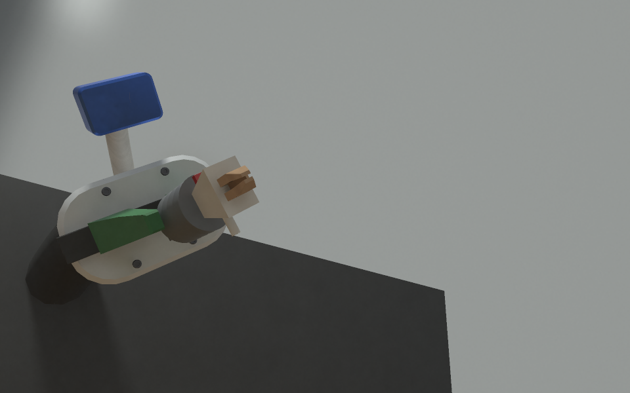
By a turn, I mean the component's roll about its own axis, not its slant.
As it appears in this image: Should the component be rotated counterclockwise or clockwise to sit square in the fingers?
clockwise
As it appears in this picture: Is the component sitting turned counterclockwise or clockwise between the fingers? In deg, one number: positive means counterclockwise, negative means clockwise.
5
